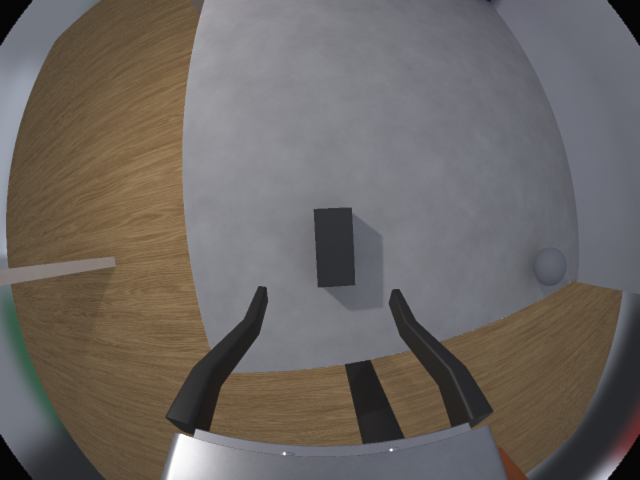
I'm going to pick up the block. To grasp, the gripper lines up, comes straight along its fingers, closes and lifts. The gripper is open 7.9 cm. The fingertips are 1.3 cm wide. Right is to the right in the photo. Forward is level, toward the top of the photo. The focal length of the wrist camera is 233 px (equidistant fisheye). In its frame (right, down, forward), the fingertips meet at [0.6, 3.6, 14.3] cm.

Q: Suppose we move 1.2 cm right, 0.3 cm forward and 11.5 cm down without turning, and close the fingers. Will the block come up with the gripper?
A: Yes.

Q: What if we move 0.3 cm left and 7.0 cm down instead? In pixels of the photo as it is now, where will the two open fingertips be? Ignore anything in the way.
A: [279, 275] and [364, 277]

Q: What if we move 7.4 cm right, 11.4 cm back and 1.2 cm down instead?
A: [367, 412] and [446, 399]

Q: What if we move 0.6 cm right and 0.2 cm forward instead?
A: [277, 291] and [399, 293]

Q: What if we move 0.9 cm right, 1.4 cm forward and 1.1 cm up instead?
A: [278, 276] and [410, 278]

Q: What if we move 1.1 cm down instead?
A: [270, 290] and [385, 292]

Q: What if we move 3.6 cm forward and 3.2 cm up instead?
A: [252, 238] and [411, 243]

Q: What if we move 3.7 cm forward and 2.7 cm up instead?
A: [255, 236] and [408, 241]
